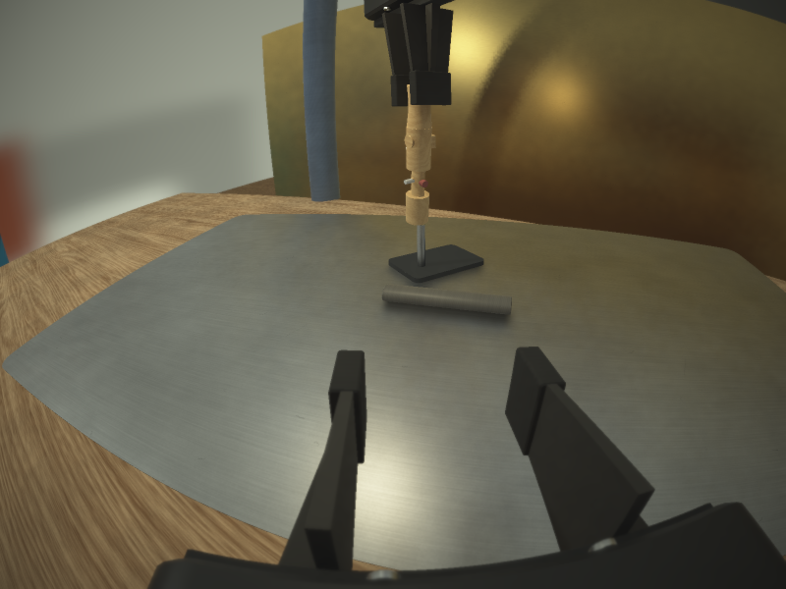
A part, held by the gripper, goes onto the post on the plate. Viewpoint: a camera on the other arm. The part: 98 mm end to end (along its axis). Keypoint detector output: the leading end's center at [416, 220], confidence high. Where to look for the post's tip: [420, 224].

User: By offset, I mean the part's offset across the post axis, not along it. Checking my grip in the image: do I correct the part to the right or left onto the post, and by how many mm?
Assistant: Right, 3.0 mm
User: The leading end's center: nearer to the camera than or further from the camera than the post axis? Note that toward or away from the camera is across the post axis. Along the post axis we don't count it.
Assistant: nearer
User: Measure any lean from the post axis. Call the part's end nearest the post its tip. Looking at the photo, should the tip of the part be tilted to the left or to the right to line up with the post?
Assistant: To the right.
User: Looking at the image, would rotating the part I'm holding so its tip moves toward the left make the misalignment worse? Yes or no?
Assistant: Yes
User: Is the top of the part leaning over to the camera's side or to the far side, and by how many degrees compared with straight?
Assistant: To the camera's side, 12 degrees.
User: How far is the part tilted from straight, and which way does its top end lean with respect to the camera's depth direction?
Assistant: 12 degrees, top end toward the camera
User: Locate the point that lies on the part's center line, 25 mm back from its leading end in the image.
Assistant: [417, 189]
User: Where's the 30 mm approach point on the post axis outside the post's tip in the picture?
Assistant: [420, 186]
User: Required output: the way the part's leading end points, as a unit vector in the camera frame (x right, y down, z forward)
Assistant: [0.01, 0.77, 0.64]
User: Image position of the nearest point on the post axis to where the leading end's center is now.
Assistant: [420, 215]
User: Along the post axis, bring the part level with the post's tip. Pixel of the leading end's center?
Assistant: [417, 229]
